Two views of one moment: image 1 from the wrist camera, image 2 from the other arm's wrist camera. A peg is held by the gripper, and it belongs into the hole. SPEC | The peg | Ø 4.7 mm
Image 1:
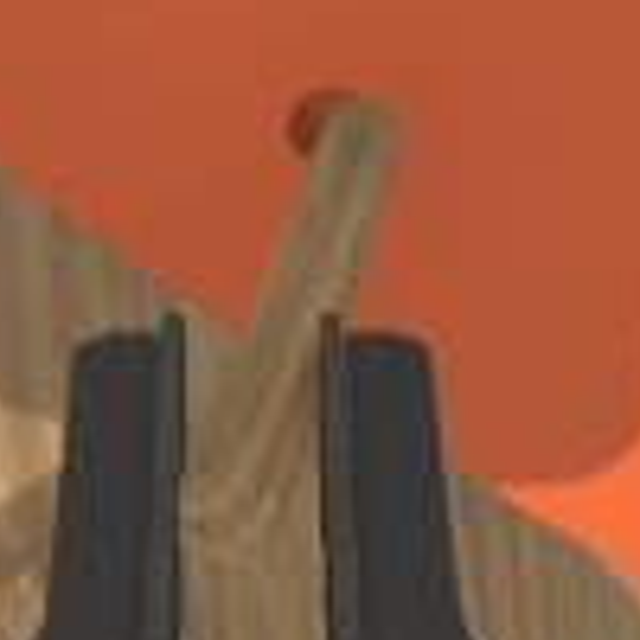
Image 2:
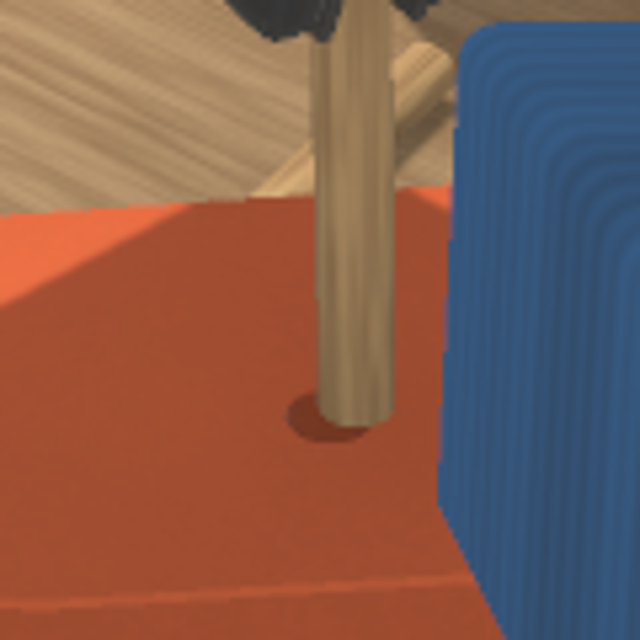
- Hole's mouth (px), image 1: (331, 128)
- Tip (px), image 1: (362, 135)
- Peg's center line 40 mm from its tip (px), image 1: (224, 514)
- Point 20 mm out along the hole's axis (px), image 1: (271, 287)
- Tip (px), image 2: (356, 404)
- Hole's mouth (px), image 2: (330, 416)
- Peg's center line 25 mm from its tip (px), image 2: (352, 59)
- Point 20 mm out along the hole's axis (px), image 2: (329, 144)
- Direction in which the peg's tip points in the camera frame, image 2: [0.10, 0.86, 0.51]
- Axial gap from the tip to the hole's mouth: 0.2 mm
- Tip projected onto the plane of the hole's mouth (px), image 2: (356, 406)
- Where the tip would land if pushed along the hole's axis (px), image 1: (362, 134)

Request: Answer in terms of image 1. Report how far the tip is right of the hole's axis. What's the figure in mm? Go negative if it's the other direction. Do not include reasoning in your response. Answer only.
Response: 1.9

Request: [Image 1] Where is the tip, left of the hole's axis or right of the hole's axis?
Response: Right

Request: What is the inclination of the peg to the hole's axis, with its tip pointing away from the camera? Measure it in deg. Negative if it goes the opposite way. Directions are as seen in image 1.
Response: 0

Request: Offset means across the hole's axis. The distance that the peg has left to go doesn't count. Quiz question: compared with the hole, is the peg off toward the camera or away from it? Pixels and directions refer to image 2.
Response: Away from it

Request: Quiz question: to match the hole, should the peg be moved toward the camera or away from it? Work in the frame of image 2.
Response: Toward it
